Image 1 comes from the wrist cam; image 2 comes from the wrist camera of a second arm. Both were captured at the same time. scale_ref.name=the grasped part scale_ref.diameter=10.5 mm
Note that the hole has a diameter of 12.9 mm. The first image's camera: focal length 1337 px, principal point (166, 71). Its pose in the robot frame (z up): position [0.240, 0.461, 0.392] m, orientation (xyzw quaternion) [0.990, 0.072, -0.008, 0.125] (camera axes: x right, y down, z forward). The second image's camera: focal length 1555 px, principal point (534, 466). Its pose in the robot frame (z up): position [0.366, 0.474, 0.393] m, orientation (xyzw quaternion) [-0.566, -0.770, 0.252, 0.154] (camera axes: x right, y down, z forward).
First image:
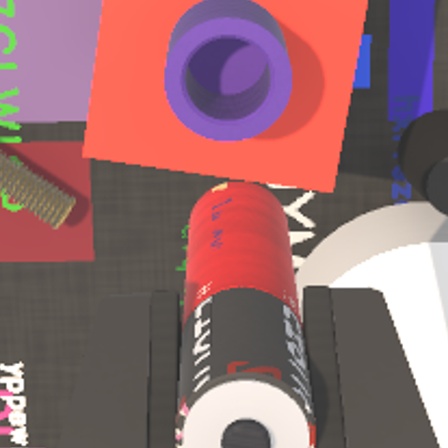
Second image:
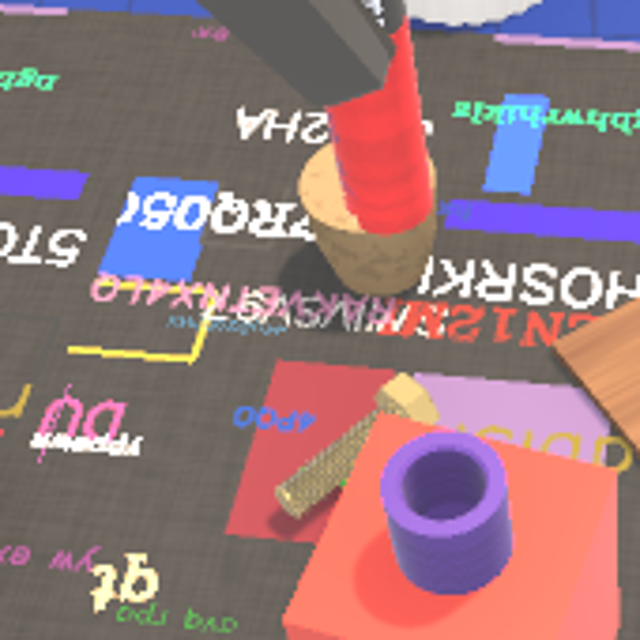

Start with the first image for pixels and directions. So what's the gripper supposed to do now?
It's lined up and straight, so slide it straight in.
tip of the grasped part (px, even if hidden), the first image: (238, 226)
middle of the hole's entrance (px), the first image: (228, 80)
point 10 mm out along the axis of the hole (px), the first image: (228, 98)
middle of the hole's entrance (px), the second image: (443, 482)
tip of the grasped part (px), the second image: (389, 204)
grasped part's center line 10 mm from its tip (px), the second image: (378, 142)
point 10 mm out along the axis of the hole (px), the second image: (436, 444)
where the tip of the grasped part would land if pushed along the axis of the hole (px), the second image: (440, 484)
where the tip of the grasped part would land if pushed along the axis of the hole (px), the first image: (230, 82)

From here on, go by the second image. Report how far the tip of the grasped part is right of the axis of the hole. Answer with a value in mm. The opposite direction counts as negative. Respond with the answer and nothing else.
-0.5
